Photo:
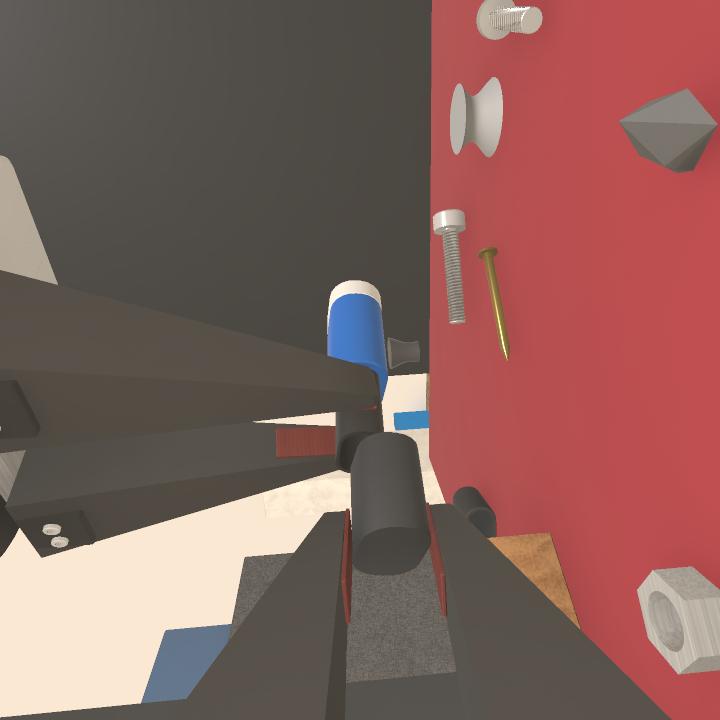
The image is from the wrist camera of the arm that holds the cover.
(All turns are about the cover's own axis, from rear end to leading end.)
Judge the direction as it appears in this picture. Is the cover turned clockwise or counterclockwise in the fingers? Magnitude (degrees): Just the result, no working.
16.3° clockwise
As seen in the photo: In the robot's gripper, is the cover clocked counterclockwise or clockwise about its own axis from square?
clockwise
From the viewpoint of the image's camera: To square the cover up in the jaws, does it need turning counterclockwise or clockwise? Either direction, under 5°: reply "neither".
counterclockwise
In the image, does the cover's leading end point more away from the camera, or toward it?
away
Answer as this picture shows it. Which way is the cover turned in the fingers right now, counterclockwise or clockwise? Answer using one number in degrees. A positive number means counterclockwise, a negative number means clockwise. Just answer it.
-16.3
